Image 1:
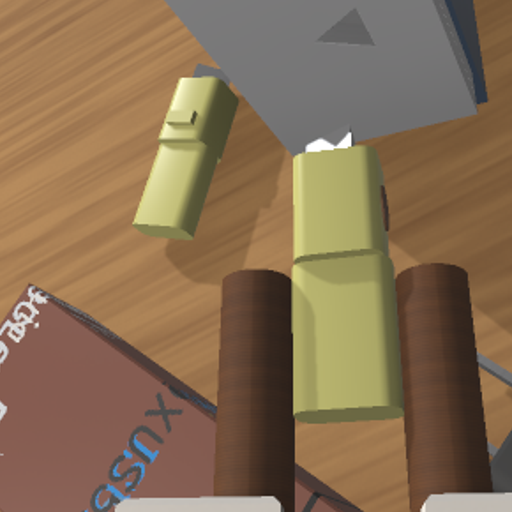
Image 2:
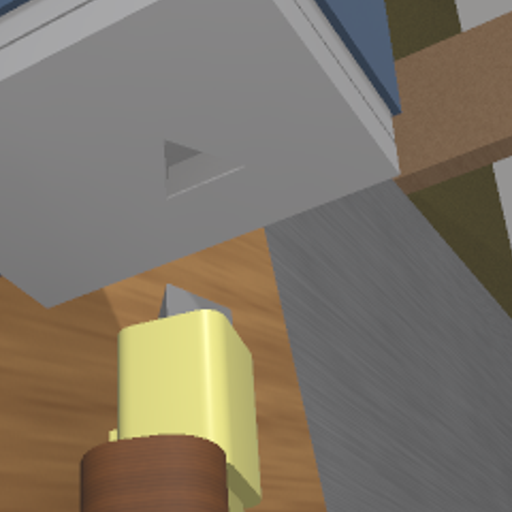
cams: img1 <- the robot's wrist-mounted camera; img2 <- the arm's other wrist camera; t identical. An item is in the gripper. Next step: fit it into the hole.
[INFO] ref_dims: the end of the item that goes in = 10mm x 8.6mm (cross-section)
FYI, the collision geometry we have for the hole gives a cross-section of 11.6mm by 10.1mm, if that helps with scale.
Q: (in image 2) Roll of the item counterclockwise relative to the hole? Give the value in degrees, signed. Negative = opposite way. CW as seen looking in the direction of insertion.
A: -10
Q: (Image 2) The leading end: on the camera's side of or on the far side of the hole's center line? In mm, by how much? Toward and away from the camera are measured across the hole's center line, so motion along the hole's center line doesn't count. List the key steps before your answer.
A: Image 2: leading end at (184, 306), hole at (192, 169)
Image 1: leading end at (338, 140), hole at (348, 32)
Let g be the gap along the axis, d the offset away from image 2's camera, and s the offset to the right in image 2
s ≈ -1.6 mm
In image 2 it looks 16.1 mm out along the axis: 0.78 g + 0.63 d = 16.1
In image 1 it looks -2.8 mm across the axis (right is positive): 0.98 d + 0.21 s = -2.8
Solving: g = 22.7 mm, d = -2.5 mm
Answer: 2.5 mm to the camera's side
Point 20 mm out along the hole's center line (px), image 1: (353, 122)
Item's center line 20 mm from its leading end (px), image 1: (342, 244)
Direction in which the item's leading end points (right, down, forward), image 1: [-0.01, -0.88, 0.48]
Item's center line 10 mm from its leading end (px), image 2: (186, 378)
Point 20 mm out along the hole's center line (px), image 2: (197, 297)
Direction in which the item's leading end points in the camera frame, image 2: [0.00, -0.88, 0.48]
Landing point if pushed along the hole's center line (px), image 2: (178, 157)
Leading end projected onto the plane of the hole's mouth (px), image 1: (334, 37)
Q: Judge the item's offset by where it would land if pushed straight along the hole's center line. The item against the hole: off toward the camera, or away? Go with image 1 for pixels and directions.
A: away
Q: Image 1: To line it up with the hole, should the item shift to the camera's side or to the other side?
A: the camera's side
